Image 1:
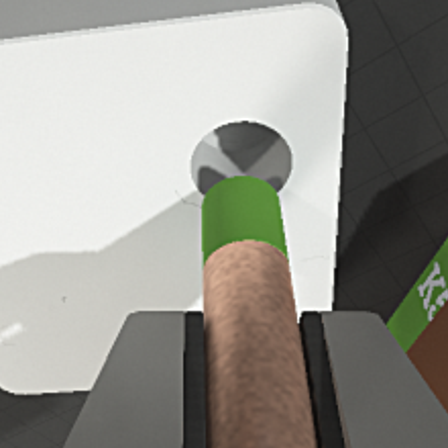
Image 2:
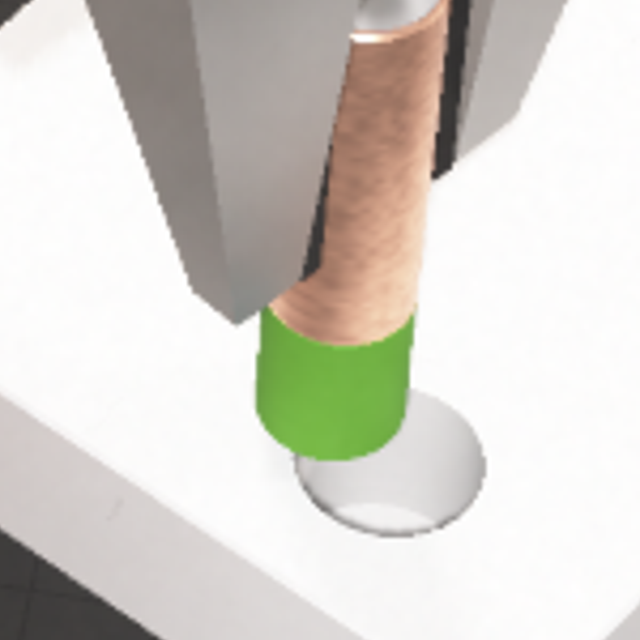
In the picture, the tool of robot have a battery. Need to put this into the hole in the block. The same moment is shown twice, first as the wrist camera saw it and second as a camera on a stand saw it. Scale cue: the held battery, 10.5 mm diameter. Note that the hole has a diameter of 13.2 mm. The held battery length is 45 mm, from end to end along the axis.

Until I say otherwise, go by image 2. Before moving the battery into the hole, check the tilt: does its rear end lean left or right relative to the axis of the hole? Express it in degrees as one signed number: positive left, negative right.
0

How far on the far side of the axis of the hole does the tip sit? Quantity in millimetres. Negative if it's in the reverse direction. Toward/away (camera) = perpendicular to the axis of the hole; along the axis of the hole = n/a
3

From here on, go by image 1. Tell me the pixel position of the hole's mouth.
(241, 166)

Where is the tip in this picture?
(240, 206)

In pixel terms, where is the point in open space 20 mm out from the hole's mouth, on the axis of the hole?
(250, 274)

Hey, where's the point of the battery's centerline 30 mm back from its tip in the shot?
(255, 389)

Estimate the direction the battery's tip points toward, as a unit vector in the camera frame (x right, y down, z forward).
[0.01, -0.72, 0.70]

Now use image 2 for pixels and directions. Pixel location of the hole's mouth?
(389, 460)

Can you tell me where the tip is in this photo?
(329, 404)

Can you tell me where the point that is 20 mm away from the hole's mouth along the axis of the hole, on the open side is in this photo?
(409, 274)

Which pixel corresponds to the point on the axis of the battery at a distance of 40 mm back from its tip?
(365, 17)

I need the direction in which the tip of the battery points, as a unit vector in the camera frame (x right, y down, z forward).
[0.02, 0.71, 0.71]

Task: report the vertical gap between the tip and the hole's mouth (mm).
1 mm

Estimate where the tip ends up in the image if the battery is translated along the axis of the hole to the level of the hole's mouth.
(328, 413)

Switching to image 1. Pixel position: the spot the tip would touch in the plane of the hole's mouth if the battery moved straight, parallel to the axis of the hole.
(240, 201)
